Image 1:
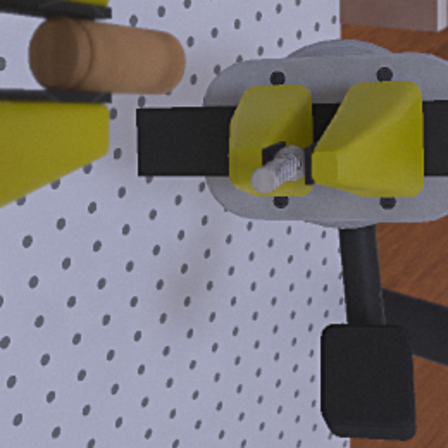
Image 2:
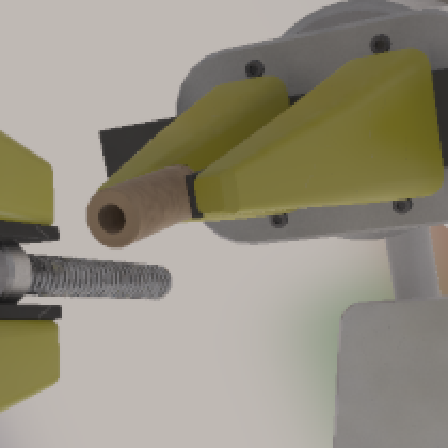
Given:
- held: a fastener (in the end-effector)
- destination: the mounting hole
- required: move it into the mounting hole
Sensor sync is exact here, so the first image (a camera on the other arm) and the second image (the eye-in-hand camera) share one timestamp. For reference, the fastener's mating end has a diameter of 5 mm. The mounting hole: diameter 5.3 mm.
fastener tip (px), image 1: [263, 180]
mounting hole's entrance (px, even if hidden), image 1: [159, 63]
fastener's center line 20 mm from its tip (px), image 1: [280, 170]
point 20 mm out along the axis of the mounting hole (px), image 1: [217, 68]
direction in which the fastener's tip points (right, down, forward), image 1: [-0.31, 0.03, -0.95]
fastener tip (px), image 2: [158, 282]
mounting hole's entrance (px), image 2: [111, 218]
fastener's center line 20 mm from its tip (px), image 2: [77, 277]
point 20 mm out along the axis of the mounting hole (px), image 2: [49, 243]
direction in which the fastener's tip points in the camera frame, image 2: [0.53, -0.01, 0.85]
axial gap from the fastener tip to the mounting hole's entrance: 26.0 mm
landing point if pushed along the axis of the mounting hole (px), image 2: [229, 243]
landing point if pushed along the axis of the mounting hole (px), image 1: [193, 190]
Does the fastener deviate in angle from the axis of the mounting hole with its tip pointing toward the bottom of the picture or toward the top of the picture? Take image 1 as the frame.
down
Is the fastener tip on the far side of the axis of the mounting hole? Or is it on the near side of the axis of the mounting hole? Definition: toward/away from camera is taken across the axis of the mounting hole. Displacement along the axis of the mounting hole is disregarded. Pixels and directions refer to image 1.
near side
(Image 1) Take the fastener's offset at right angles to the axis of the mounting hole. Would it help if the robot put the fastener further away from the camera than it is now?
Yes
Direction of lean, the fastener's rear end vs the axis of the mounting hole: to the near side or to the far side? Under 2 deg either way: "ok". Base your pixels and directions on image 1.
far side
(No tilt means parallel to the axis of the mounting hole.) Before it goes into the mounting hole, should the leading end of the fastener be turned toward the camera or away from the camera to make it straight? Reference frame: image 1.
away
